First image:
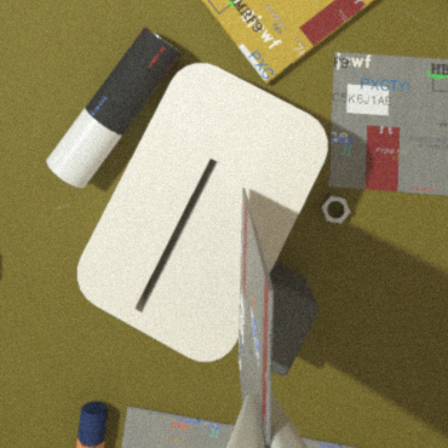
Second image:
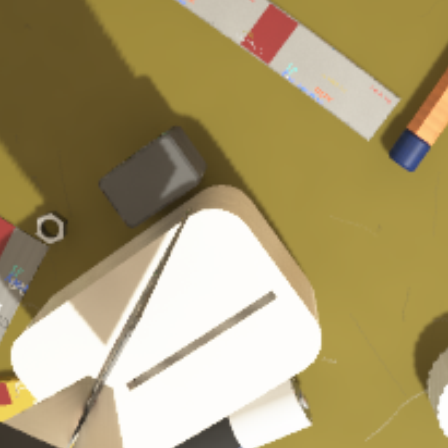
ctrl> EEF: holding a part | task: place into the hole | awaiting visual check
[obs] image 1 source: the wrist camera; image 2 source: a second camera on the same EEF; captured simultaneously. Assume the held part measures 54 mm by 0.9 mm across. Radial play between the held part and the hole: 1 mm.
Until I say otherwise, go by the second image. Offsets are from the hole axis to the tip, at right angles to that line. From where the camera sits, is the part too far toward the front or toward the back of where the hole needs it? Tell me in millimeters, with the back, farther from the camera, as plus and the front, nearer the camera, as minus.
-13.4 mm
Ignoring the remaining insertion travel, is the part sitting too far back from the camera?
No.
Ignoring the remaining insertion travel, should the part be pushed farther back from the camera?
Yes.
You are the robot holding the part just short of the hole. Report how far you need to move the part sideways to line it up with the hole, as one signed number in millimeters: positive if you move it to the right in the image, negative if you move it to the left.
+20.0 mm
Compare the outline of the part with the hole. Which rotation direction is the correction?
Clockwise
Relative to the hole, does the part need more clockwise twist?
Yes.
